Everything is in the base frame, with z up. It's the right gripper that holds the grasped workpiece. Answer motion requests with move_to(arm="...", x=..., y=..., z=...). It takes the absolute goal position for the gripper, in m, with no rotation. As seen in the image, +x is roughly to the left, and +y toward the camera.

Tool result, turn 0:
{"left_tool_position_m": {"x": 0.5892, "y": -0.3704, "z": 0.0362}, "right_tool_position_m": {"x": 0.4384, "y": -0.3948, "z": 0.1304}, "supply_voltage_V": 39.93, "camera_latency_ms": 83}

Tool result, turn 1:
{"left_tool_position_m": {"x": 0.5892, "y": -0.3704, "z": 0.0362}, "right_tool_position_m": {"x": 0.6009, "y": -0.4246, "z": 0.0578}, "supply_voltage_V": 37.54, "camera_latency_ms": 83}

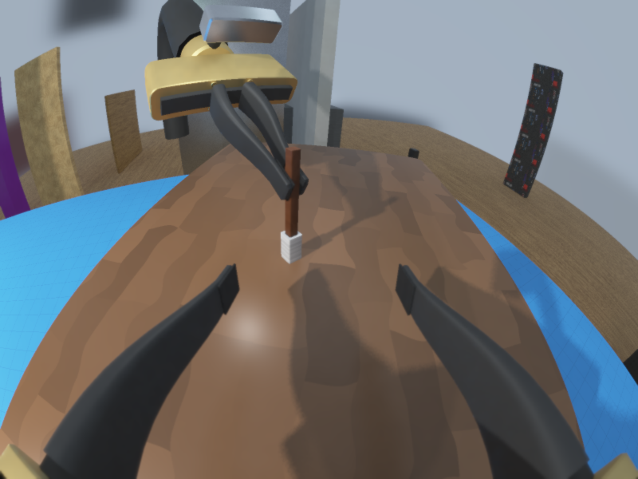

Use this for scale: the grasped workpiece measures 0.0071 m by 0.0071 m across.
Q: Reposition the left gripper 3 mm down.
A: move_to(arm="left", x=0.5892, y=-0.3704, z=0.0332)
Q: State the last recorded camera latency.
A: 83 ms
